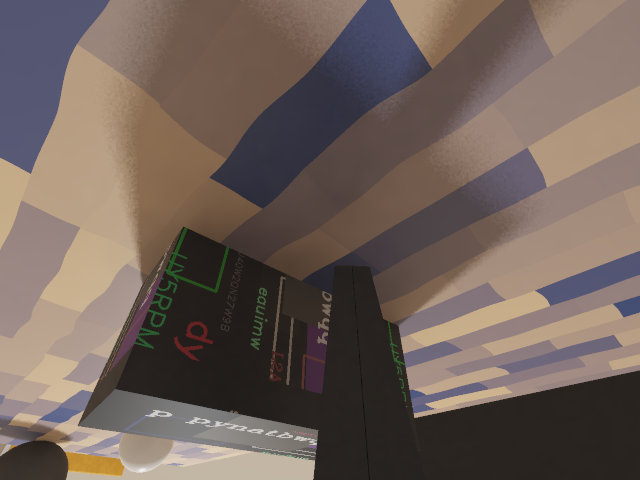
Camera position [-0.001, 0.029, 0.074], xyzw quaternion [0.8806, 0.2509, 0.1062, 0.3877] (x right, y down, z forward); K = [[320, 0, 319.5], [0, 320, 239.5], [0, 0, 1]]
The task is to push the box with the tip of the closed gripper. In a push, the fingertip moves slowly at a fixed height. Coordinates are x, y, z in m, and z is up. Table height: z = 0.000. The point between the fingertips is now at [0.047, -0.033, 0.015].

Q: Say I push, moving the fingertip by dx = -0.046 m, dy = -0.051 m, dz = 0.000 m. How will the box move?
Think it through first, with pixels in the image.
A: The push goes from [350, 271] to [158, 304].
In the image, it goes mostly left.
The center of mass is at [275, 364]. Projected to the push's height, it's at [277, 339].
The push's line passes above the center of mass.
Pushing left, above the center of mass, turns it counterclockwise.
Answer: It slides, and turns counterclockwise by about 25° (seen from above).

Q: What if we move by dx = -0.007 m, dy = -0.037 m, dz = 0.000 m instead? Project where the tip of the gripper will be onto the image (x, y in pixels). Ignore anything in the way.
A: [276, 317]
